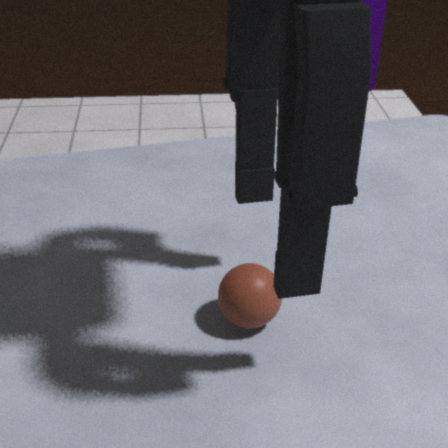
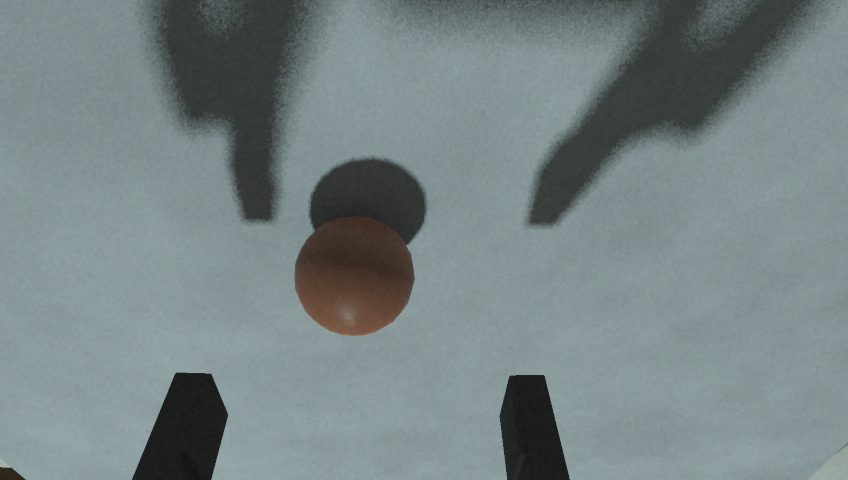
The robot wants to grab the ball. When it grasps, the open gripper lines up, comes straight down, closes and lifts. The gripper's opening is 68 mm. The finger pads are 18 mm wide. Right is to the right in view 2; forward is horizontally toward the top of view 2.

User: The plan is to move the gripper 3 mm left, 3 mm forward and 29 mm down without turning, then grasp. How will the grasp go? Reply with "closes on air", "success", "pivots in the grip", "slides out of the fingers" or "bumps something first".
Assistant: success

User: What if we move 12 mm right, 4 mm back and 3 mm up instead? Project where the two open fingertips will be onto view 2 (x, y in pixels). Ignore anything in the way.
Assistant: (272, 413) and (552, 414)

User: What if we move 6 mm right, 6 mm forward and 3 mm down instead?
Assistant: (243, 368) and (531, 370)

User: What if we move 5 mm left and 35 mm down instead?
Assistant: (233, 285) and (472, 288)
